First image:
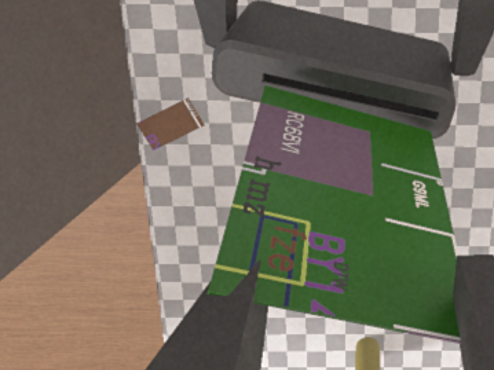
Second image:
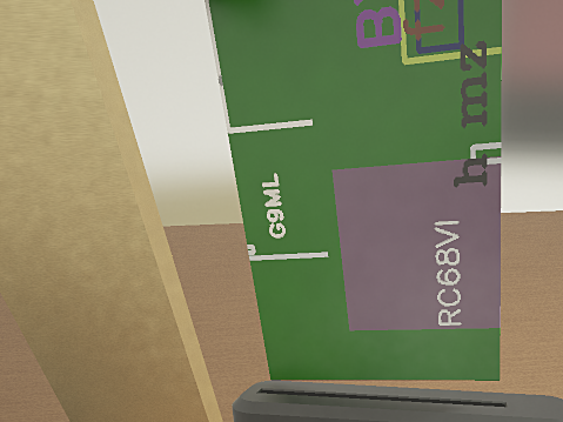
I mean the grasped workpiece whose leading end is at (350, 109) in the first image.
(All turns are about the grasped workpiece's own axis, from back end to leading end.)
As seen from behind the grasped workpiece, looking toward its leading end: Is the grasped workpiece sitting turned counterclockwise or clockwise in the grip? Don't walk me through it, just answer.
clockwise
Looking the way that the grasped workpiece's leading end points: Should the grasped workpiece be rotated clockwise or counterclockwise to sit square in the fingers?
counterclockwise
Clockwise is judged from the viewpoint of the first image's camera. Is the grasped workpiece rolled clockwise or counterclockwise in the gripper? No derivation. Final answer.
clockwise
